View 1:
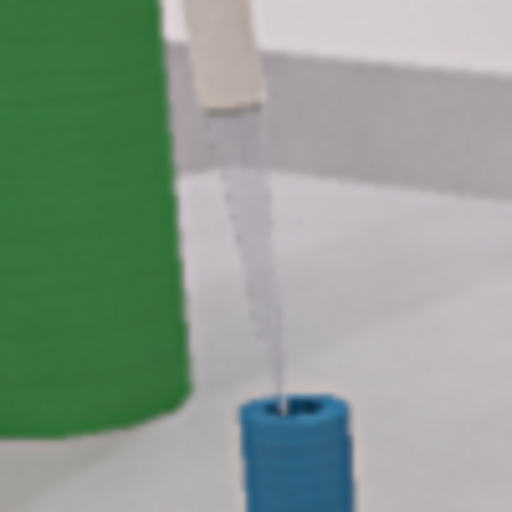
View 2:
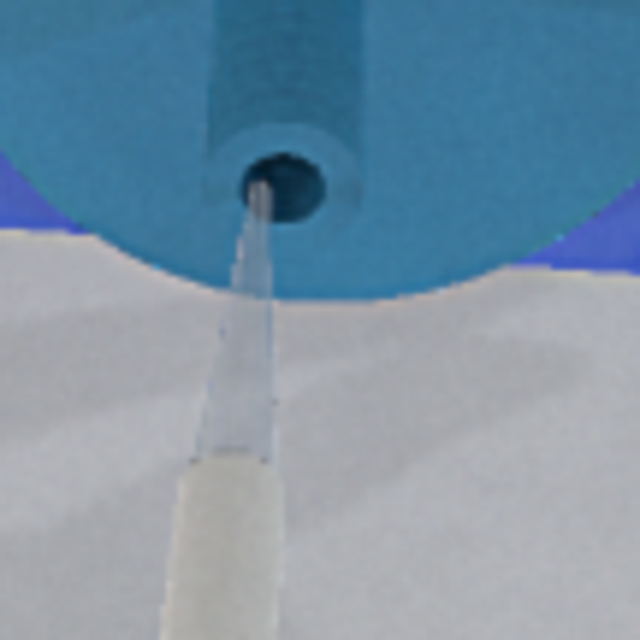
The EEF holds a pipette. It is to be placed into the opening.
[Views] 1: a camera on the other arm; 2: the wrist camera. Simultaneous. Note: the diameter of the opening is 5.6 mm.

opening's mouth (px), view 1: [294, 408]
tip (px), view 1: [283, 409]
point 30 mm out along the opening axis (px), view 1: [272, 91]
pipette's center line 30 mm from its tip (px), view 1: [230, 91]
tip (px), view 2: [260, 188]
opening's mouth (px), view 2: [282, 189]
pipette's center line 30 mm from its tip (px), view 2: [230, 507]
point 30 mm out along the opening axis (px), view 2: [272, 541]
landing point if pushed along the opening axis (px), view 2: [260, 186]
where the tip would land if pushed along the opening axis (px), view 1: [283, 411]

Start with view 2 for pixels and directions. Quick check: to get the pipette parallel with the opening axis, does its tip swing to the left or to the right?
left

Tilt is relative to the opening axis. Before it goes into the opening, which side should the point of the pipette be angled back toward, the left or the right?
It should be angled back toward the left.

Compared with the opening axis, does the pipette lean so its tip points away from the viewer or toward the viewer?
away

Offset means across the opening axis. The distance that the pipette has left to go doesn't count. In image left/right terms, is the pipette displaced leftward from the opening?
Yes

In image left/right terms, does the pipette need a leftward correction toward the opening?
No

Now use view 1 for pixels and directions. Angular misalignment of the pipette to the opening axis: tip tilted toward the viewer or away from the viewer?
toward

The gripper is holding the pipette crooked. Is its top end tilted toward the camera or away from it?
away
